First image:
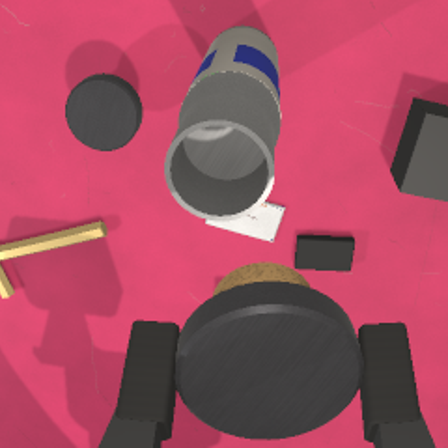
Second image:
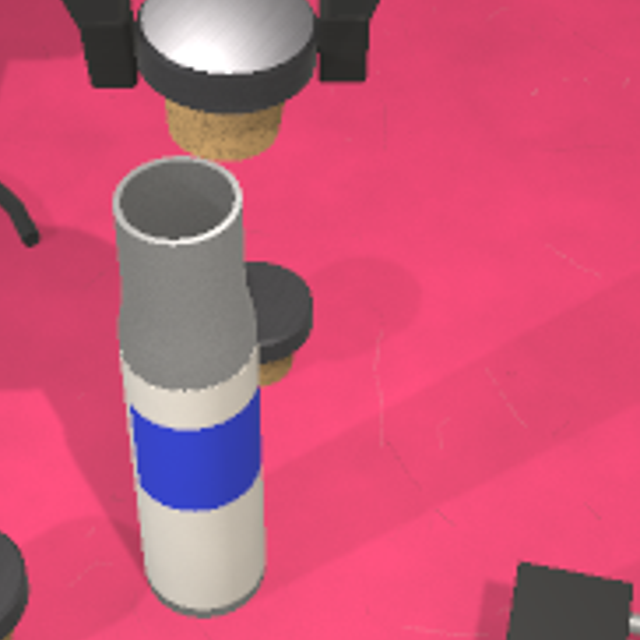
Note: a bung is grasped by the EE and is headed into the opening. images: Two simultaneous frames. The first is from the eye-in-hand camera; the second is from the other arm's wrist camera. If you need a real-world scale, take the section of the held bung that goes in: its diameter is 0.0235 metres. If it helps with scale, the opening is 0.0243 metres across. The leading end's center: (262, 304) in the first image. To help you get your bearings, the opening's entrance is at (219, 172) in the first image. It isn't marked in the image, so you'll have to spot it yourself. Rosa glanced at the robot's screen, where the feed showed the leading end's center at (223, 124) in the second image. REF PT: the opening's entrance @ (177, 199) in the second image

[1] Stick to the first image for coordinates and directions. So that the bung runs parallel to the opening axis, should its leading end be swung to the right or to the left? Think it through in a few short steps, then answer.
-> Leading end at (262, 304)
20 mm back along its center line: (268, 365)
If it were straight, that would be at (261, 364)
The difference has a component of 7.5 px to the right
At about 5.62 px/mm, that's 7.5 / 5.62 = 1.3 mm
Its rear end leans asin(1.3 / 20) = 4° that way, so its leading end points to the left
Answer: Right
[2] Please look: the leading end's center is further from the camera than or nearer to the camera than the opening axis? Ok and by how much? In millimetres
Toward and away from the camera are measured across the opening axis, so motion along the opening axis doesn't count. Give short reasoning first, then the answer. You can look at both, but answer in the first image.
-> The first image: leading end at (262, 304), opening at (219, 172)
The second image: leading end at (223, 124), opening at (177, 199)
Let g be the gap along the axis, d the offset away from the first image's camera, and s the offset to the right in the first image
s ≈ 12.9 mm
In the first image it looks 25.5 mm out along the axis: 0.39 g + 0.92 d - 0.1 s = 25.5
In the second image it looks 13.3 mm out along the axis: 0.74 g - 0.67 d - 0.13 s = 13.3
Solving: g = 33.7 mm, d = 14.8 mm
Answer: Further, 14.8 mm
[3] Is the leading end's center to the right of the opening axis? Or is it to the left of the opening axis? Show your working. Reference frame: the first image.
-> Leading end at (262, 304), opening at (219, 172)
Gap along the axis ≈ 33.8 mm
Pushed straight in, it lands at (264, 230)
Its miss has a component of 51.9 px to the right
Scale that way ≈ 4.02 px/mm
Offset = 51.9 / 4.02 = 12.9 mm
Answer: Right
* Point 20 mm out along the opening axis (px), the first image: (211, 207)
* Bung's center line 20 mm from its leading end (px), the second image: (226, 39)
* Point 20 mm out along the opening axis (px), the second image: (171, 126)
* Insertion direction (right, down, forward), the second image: [0.03, 0.76, 0.65]
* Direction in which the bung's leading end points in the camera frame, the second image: [-0.03, 0.75, 0.65]
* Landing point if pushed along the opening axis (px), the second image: (230, 252)
